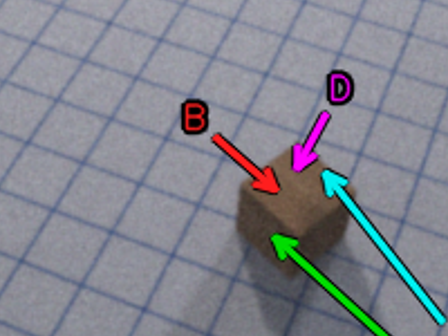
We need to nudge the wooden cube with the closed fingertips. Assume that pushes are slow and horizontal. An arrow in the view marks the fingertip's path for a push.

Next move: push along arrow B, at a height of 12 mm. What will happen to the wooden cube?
It slides along with almost no turn.
